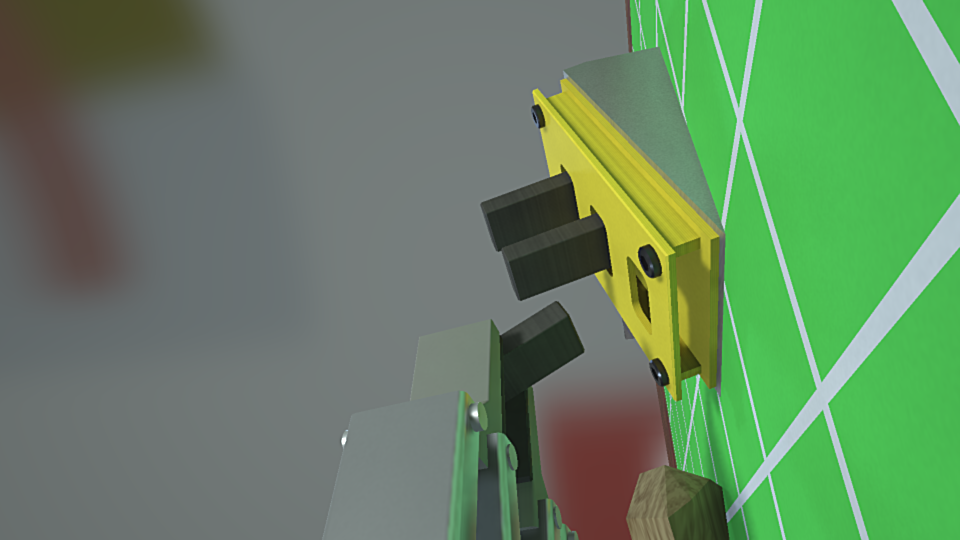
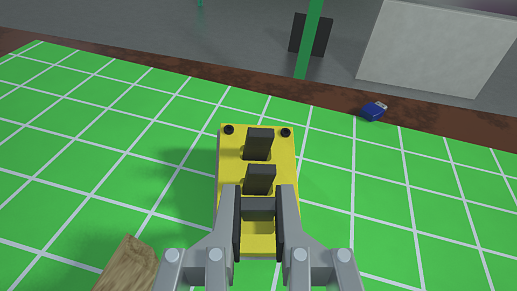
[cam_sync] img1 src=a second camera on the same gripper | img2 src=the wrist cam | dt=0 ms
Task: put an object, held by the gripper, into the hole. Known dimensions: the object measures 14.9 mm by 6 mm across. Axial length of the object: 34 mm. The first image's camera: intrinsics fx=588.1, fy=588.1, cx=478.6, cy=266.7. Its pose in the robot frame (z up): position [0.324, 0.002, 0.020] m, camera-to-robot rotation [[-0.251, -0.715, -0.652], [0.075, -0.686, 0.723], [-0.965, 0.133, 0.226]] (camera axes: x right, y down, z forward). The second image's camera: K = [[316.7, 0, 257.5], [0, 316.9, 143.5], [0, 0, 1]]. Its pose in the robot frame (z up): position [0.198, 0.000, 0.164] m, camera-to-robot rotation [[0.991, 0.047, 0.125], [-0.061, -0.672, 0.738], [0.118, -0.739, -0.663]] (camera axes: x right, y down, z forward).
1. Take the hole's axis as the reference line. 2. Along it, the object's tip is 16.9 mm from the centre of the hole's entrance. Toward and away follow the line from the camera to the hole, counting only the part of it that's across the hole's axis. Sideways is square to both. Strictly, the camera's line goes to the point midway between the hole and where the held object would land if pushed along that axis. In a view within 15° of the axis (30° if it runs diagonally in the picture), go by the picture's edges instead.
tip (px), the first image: (572, 326)
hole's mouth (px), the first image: (639, 296)
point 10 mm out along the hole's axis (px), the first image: (599, 311)
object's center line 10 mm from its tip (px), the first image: (535, 348)
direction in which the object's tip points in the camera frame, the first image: [0.85, -0.53, 0.04]
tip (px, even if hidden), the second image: (258, 215)
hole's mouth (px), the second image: (256, 224)
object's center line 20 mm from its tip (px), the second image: (258, 209)
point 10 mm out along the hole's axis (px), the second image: (259, 219)
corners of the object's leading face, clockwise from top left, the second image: (244, 210), (271, 210), (271, 220), (244, 220)
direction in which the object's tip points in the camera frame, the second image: [0.00, 0.35, 0.94]
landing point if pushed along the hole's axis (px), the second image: (253, 224)
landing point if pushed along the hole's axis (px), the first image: (639, 300)

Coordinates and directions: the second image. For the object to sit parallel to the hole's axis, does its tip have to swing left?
yes

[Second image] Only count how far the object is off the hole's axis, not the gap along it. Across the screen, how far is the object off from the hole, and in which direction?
1 mm to the left

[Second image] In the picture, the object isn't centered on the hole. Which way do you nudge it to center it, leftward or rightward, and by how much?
Rightward, 1 mm

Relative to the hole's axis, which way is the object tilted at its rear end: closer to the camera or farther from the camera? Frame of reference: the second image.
closer
